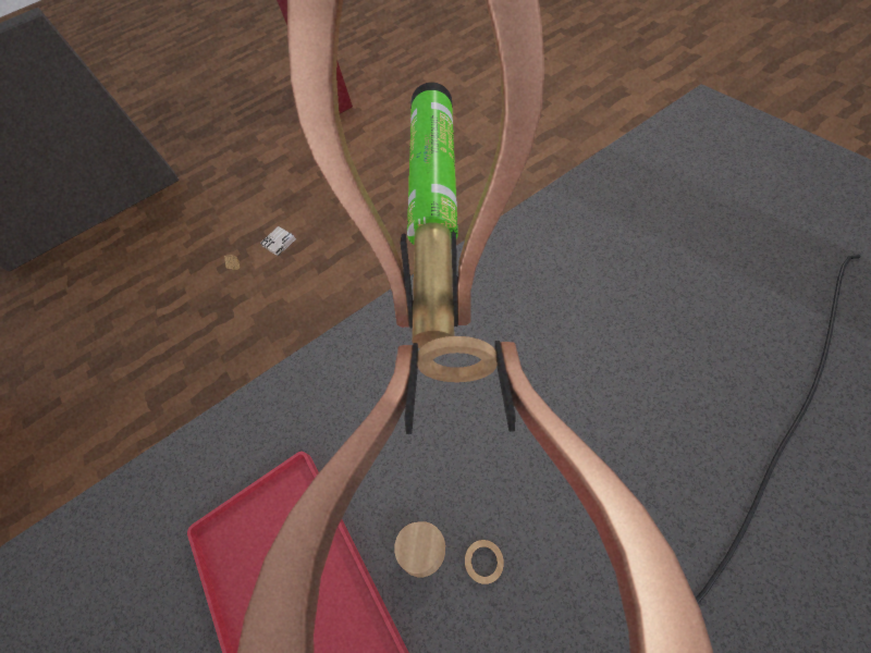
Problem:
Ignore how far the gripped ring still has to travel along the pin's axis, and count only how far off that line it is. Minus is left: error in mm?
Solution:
8.7 mm
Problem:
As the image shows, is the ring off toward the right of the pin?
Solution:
Yes
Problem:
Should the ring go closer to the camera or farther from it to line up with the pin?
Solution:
Farther
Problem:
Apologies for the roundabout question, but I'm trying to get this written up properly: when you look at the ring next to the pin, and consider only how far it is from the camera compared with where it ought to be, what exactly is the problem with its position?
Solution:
It's too close to the camera
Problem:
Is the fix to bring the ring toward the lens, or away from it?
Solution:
Away from the lens, 7.8 mm.
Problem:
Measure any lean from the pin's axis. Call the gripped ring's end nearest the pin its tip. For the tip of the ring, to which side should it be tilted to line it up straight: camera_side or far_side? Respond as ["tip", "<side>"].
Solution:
["tip", "camera_side"]
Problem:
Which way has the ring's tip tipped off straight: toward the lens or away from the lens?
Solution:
Away from the lens, by 1.9°.
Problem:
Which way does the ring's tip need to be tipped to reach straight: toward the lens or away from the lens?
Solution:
Toward the lens, by 1.9°.
